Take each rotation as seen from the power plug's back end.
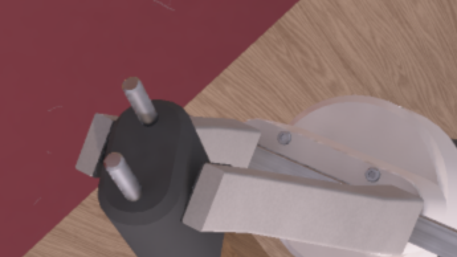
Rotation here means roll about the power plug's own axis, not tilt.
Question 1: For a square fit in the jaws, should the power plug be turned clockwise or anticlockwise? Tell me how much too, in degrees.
anticlockwise, 22°
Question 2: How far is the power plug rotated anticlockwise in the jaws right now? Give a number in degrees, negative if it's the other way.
-22
